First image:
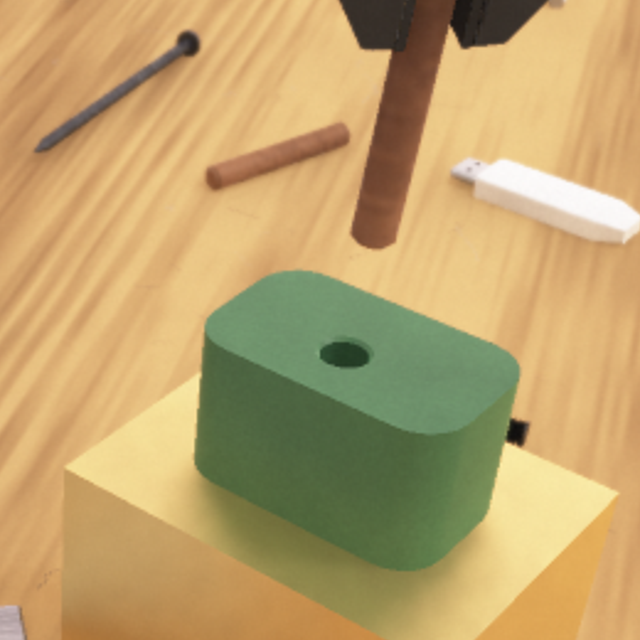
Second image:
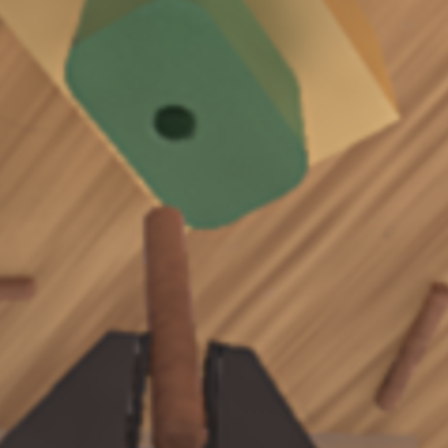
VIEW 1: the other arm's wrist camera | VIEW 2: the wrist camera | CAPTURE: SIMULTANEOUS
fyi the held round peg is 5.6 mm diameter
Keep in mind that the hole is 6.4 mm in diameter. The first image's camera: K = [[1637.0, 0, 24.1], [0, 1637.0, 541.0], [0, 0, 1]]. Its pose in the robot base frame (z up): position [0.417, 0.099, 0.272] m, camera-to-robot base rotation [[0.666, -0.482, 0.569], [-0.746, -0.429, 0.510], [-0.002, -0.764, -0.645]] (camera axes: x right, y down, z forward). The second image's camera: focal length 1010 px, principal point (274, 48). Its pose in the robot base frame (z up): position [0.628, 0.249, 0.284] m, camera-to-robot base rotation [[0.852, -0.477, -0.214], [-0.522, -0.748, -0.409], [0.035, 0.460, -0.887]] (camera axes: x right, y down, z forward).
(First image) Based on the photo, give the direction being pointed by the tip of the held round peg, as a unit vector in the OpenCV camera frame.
[-0.09, 0.80, 0.59]
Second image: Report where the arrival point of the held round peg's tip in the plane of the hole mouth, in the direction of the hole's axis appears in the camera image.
(170, 145)
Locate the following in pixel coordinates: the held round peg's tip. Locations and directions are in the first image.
(371, 242)
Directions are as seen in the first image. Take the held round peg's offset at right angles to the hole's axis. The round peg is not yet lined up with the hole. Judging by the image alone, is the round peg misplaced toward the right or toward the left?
Toward the right
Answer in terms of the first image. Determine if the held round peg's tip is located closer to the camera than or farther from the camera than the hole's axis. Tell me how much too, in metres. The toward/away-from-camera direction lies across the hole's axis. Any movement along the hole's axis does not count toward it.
closer, 0.0035 m
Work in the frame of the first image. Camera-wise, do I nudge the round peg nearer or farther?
farther
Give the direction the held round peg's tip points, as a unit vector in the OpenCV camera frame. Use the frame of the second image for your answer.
[-0.14, -0.43, 0.89]
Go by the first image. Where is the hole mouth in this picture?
(344, 352)
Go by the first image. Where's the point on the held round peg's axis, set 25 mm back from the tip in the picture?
(420, 39)
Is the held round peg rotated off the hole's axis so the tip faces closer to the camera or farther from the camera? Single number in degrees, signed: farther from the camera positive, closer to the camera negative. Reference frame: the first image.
-5
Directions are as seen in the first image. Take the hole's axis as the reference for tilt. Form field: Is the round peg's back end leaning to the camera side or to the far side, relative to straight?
The back end leans 5° to the far side.
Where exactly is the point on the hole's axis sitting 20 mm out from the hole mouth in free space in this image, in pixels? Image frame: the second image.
(165, 204)
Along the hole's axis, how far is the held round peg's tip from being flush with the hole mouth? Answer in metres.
0.0183 m
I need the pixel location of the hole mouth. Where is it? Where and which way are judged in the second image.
(173, 125)
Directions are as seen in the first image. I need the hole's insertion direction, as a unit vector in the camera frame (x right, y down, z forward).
[0.00, 0.76, 0.65]
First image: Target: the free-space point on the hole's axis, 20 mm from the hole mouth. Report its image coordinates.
(365, 214)
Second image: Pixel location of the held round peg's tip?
(163, 219)
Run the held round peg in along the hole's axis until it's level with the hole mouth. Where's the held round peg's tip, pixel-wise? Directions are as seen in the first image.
(352, 367)
